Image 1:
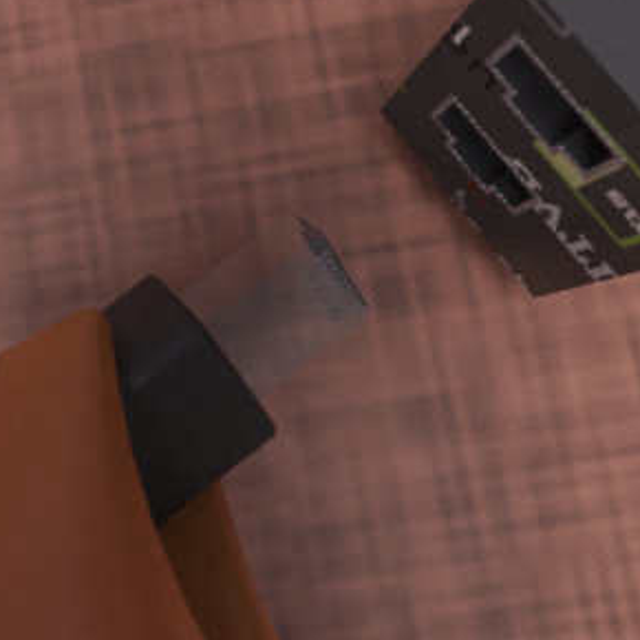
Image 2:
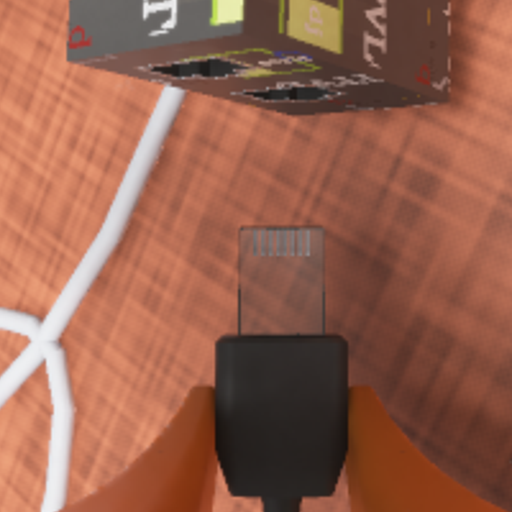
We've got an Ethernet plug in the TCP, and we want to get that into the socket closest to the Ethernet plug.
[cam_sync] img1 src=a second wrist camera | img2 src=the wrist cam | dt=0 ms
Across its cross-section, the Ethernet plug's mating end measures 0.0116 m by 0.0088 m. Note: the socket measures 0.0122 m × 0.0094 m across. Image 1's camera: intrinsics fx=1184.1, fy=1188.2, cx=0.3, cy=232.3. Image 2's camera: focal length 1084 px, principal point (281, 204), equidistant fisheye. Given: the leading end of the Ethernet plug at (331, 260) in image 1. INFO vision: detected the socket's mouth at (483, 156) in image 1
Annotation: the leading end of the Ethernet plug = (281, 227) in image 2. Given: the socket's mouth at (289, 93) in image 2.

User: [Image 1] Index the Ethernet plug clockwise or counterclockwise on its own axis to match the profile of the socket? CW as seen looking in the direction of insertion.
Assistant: Counterclockwise
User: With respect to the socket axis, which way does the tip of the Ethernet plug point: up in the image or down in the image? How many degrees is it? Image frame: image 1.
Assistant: Up, 1°
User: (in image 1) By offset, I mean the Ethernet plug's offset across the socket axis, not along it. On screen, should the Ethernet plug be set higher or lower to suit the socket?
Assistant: lower
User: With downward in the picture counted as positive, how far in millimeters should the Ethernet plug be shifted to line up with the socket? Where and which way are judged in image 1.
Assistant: +0.7 mm
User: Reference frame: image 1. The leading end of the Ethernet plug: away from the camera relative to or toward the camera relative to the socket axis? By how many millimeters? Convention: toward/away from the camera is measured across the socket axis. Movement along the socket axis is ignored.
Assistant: Toward, 0.2 mm
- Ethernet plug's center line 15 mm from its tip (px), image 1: (215, 350)
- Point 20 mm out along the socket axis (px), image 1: (326, 273)
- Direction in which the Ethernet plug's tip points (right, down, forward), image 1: [0.79, -0.61, -0.01]
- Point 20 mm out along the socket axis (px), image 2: (286, 236)
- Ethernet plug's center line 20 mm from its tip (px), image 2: (281, 372)
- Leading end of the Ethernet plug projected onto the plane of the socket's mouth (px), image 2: (284, 93)
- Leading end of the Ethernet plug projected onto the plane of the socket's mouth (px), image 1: (479, 150)
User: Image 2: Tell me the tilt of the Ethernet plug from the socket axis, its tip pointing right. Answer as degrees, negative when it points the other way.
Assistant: -1
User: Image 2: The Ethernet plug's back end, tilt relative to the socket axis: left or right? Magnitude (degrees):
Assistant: Right, 1°
